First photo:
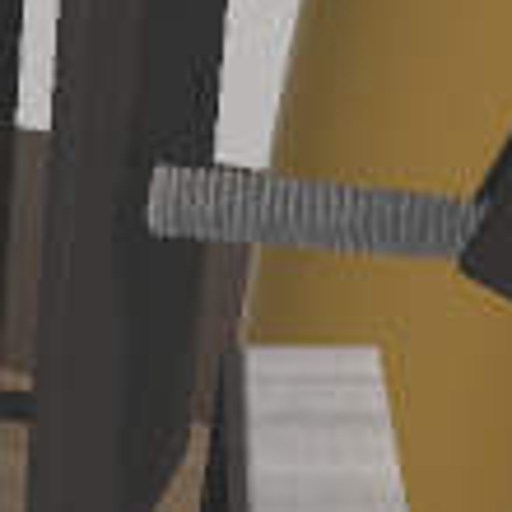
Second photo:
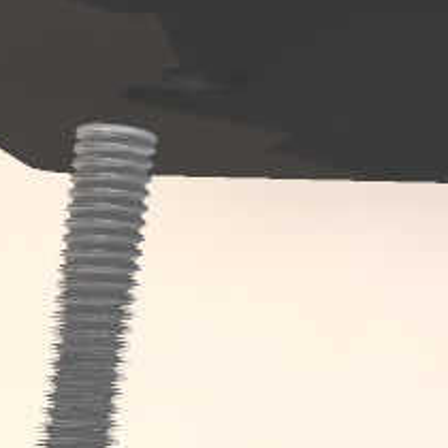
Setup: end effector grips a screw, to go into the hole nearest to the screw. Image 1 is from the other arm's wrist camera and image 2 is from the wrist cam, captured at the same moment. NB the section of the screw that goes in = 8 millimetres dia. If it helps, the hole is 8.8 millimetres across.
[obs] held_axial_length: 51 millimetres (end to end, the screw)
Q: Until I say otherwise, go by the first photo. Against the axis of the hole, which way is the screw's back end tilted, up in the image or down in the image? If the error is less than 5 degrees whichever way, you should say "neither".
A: neither
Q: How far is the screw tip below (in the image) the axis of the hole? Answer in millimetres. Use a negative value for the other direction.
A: 6.0
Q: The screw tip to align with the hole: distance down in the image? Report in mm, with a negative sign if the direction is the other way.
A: -6.0
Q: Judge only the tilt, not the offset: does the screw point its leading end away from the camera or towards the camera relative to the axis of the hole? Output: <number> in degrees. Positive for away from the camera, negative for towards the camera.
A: 3
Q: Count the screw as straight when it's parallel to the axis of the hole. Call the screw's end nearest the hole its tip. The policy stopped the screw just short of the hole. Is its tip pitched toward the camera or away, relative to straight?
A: Its tip is pitched away from the camera.
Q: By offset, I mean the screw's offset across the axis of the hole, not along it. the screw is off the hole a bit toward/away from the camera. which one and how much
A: toward, 8.2 mm
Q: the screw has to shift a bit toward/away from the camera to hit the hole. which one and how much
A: away, 8.2 mm
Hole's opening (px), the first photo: (134, 143)
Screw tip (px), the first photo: (155, 199)
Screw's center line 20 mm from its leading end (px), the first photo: (337, 217)
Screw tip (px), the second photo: (117, 131)
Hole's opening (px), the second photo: (206, 78)
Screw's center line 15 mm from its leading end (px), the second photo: (97, 285)
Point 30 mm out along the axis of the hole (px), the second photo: (186, 404)
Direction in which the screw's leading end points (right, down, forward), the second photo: [0.07, -0.97, 0.23]
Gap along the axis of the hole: 4.4 mm
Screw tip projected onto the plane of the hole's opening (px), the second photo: (120, 88)
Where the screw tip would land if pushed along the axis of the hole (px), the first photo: (115, 195)
